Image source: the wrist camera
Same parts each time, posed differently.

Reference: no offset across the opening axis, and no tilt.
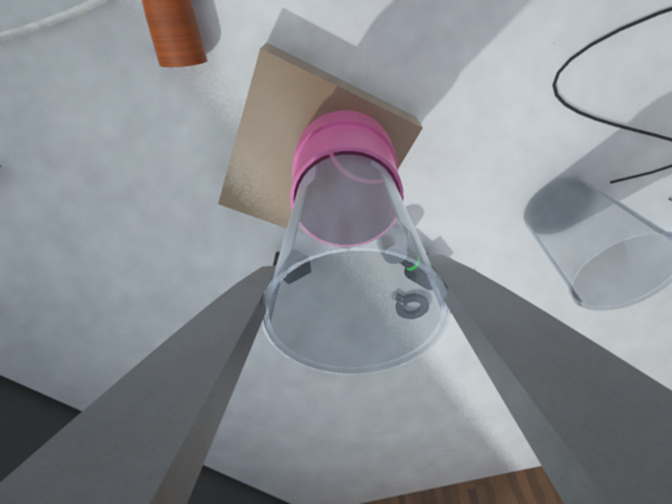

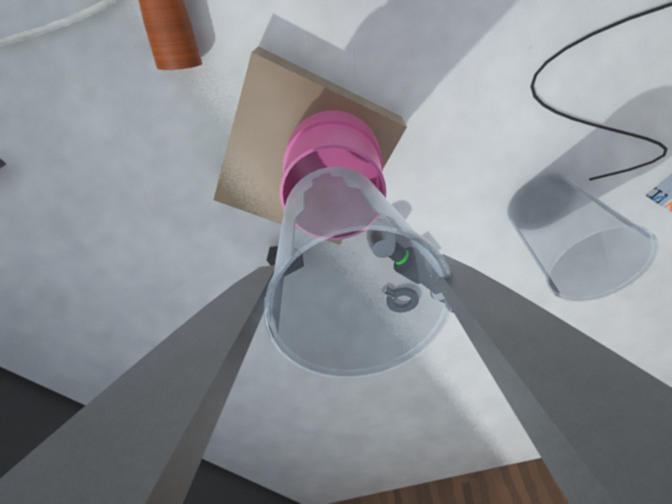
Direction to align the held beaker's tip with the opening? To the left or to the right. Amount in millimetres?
0.5 mm left
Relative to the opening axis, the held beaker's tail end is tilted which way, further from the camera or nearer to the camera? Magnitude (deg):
8.4° nearer
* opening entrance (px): (333, 197)
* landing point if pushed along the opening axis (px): (334, 203)
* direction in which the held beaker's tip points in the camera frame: [-0.12, -0.50, 0.86]
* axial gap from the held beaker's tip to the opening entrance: 13.3 mm

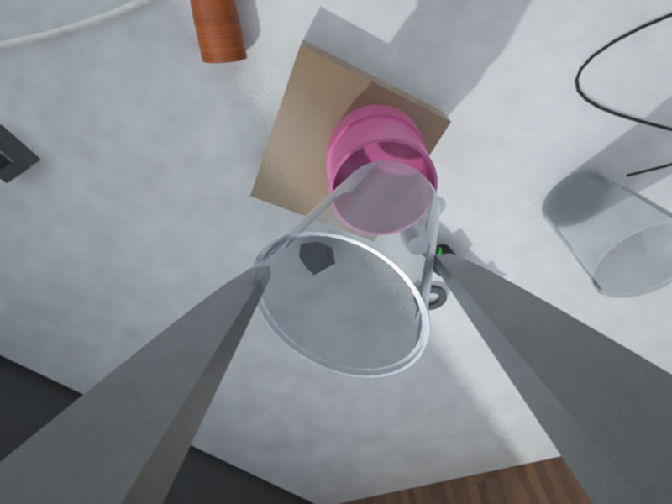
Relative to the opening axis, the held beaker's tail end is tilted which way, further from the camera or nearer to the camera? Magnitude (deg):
9.7° nearer
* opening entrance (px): (383, 191)
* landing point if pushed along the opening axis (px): (384, 195)
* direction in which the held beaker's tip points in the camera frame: [0.35, -0.54, 0.77]
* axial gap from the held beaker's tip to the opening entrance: 15.7 mm

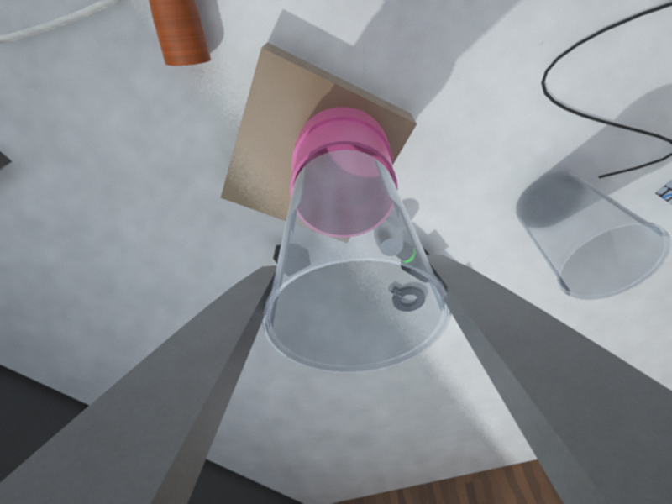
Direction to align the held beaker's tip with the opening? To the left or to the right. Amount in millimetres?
0.3 mm right
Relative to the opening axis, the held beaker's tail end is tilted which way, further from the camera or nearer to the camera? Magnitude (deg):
3.8° further
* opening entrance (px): (343, 194)
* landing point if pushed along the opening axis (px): (343, 187)
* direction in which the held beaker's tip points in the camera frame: [-0.04, -0.67, 0.74]
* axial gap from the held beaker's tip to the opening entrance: 12.1 mm

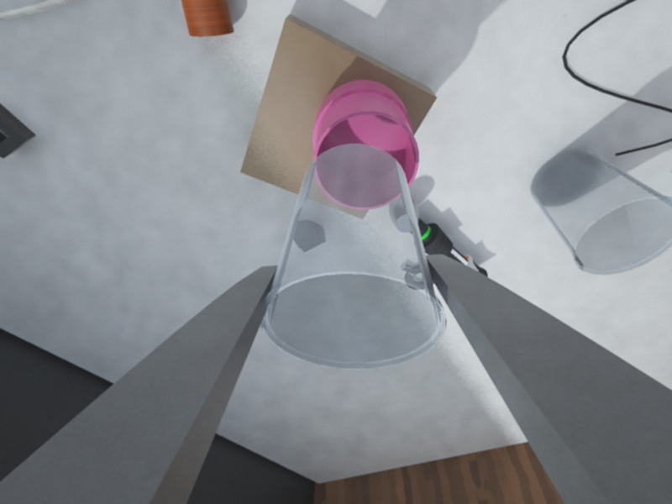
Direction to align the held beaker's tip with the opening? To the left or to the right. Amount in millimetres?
7.7 mm right
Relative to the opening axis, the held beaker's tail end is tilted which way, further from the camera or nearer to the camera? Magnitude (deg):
6.3° further
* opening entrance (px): (365, 165)
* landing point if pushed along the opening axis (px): (352, 167)
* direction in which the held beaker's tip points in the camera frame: [0.05, -0.73, 0.68]
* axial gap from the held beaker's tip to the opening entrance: 26.1 mm

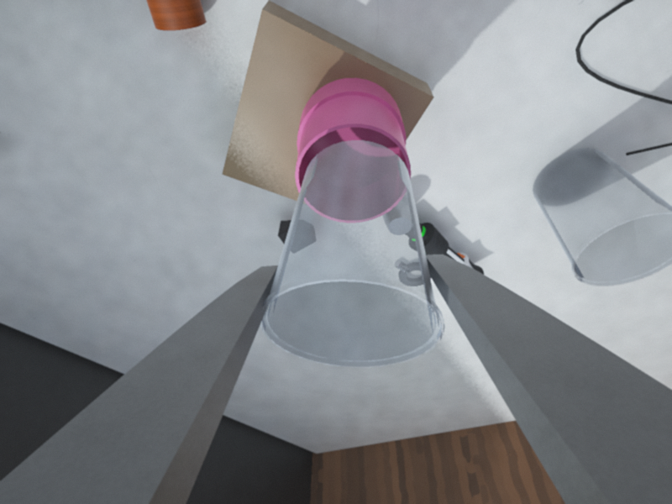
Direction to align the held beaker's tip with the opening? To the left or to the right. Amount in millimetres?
1.6 mm left
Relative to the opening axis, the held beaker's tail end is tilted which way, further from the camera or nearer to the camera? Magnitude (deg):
4.0° further
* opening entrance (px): (352, 179)
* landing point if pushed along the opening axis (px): (355, 179)
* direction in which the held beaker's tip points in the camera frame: [0.07, -0.76, 0.64]
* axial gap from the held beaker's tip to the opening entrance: 7.1 mm

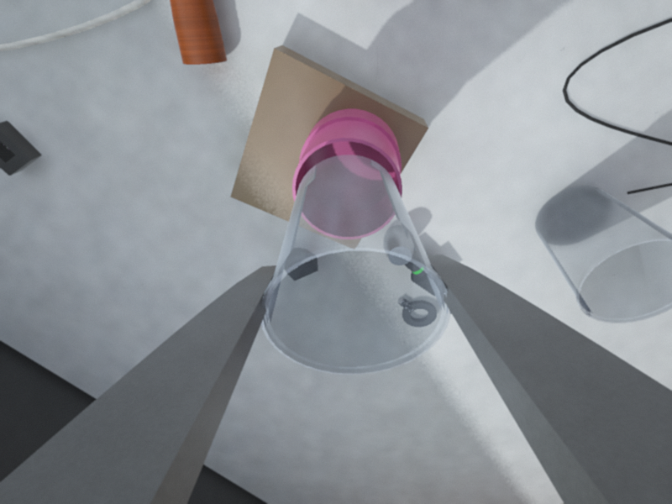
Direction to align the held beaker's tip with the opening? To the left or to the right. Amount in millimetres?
0.8 mm left
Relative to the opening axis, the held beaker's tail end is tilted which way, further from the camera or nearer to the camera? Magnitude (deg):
2.6° further
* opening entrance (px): (346, 193)
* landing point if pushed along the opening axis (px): (347, 196)
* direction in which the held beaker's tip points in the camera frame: [-0.01, -0.62, 0.78]
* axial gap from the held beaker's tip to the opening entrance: 8.5 mm

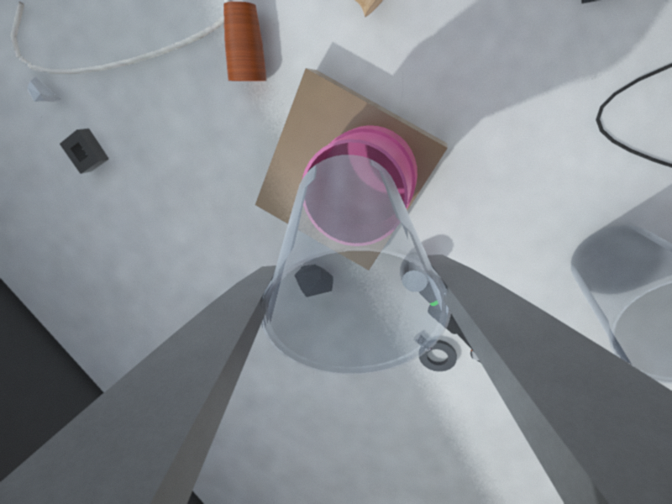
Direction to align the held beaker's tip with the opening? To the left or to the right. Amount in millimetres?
0.8 mm right
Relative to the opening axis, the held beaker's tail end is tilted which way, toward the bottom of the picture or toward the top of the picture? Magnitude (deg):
12.9° down
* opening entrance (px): (352, 196)
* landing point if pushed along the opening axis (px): (350, 198)
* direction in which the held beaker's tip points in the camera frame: [-0.01, -0.62, 0.78]
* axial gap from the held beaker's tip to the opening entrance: 9.4 mm
